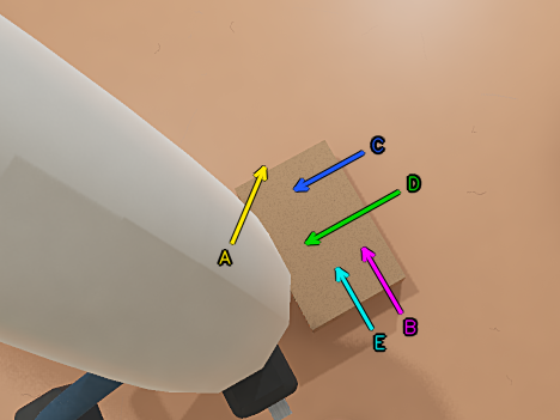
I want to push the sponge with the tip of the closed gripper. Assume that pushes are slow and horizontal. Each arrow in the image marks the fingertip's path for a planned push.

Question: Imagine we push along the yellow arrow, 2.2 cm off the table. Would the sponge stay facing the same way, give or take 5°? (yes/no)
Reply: no

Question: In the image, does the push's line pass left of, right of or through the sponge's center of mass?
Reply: Left of it

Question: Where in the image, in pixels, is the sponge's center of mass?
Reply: [319, 236]

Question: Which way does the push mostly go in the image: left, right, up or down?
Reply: up

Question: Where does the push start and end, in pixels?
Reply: From [232, 242] to [263, 168]
